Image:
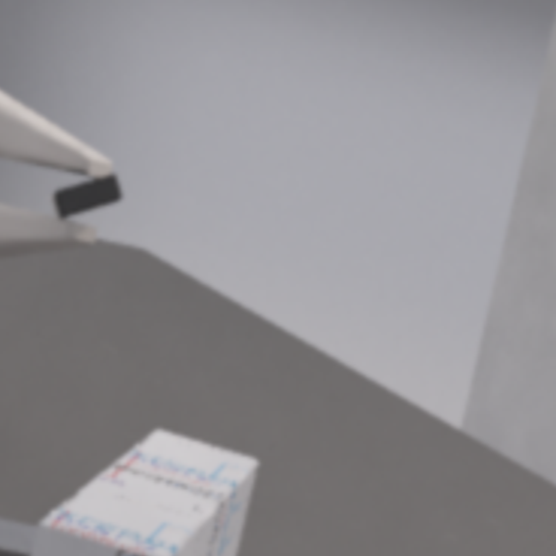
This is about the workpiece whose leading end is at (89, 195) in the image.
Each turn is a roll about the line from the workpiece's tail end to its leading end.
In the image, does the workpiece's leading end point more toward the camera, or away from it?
Toward
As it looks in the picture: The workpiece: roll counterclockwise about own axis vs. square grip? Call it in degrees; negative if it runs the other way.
30.2
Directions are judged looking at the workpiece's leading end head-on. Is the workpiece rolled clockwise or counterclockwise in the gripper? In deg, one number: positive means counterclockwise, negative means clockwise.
30.2
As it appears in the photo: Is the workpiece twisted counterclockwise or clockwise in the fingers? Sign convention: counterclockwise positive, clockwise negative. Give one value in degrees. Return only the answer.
30.2
